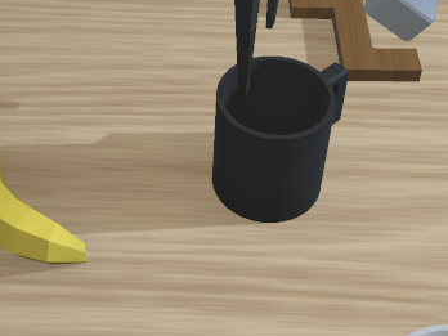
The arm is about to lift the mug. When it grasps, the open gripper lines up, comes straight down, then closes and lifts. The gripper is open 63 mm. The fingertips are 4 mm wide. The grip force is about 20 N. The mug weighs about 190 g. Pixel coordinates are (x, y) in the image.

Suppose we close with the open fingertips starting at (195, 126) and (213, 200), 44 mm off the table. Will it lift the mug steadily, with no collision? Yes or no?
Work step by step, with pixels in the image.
Way in: clear.
Between the pads: nothing. They close 8 mm to the side of it.
Answer: No
